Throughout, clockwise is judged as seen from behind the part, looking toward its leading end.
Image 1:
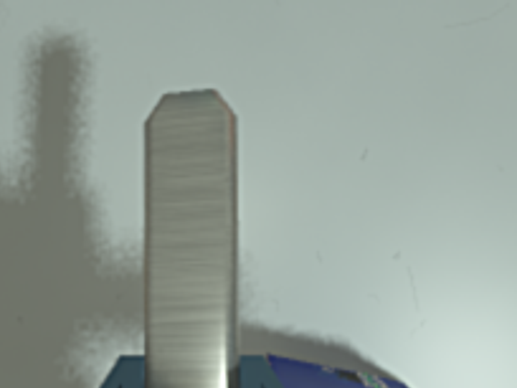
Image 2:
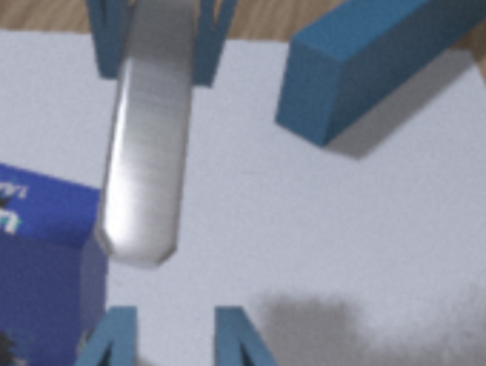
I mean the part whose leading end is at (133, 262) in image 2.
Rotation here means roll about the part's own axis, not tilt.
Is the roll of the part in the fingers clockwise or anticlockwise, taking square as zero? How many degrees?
Anticlockwise, 14 degrees

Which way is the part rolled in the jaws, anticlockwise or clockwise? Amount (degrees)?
Anticlockwise, 14 degrees
